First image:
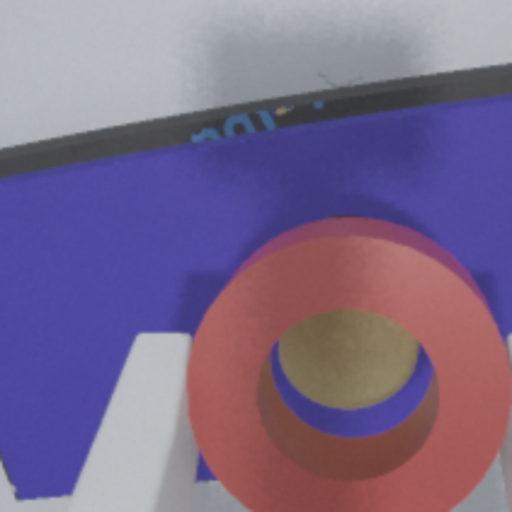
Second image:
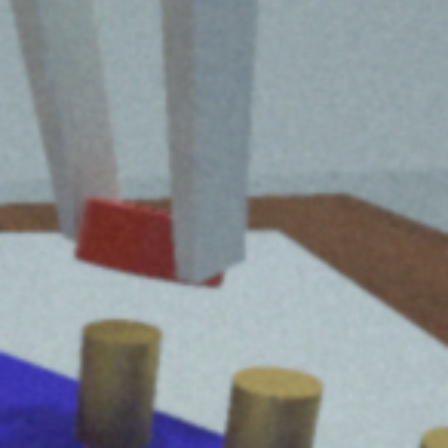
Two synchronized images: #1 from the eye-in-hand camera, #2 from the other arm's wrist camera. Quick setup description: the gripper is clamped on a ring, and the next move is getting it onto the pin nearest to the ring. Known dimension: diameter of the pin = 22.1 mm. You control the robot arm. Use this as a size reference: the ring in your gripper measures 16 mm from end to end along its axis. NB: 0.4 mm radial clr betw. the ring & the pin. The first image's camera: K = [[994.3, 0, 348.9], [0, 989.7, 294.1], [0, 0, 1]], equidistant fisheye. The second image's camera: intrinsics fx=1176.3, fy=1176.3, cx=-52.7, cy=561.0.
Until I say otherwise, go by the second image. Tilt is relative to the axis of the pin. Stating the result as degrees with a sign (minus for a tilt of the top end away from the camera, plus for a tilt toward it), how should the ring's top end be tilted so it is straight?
+10°
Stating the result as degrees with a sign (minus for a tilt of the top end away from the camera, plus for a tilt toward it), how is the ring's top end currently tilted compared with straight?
-10°
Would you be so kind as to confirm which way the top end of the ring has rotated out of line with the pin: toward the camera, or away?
Away
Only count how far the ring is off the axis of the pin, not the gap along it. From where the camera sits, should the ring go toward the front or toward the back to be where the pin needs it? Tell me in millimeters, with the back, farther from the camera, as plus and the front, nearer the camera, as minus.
-3.9 mm
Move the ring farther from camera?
No
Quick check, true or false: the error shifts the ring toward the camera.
False
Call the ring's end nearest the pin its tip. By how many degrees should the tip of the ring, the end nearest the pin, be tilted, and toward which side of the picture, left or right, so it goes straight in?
8° to the right
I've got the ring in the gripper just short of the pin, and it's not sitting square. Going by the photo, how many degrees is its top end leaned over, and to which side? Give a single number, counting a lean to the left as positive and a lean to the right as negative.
-8°
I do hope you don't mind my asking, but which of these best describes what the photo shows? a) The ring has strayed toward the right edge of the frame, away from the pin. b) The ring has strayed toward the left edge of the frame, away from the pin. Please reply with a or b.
a
